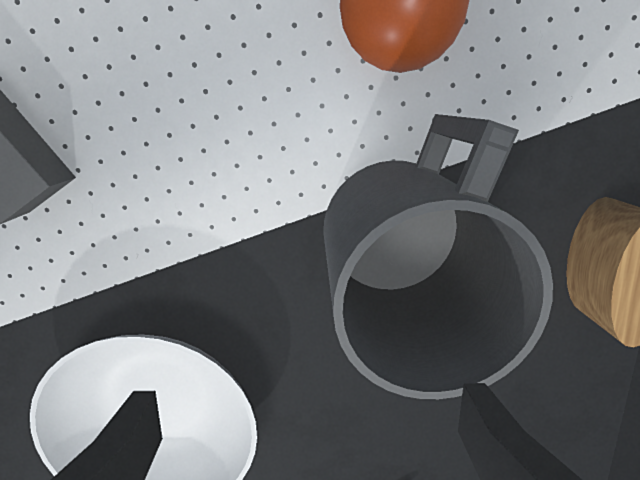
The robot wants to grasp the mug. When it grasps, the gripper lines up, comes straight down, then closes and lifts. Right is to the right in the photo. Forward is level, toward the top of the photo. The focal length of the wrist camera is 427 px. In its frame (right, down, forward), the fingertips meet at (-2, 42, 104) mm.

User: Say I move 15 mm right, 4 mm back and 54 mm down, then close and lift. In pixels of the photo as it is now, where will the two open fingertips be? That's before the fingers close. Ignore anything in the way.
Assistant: (250, 319) and (450, 315)

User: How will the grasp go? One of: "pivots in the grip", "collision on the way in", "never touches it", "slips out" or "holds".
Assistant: never touches it

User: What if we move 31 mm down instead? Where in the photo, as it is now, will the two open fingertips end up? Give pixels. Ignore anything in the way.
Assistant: (192, 344) and (426, 340)

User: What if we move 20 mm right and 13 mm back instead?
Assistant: (245, 455) and (532, 448)

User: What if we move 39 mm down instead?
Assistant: (198, 331) and (420, 326)

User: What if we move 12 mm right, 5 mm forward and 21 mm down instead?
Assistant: (225, 350) and (479, 345)

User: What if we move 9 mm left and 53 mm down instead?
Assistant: (181, 312) and (385, 308)

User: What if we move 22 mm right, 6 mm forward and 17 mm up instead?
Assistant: (239, 449) and (598, 439)

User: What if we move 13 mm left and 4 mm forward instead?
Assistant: (102, 401) and (409, 394)
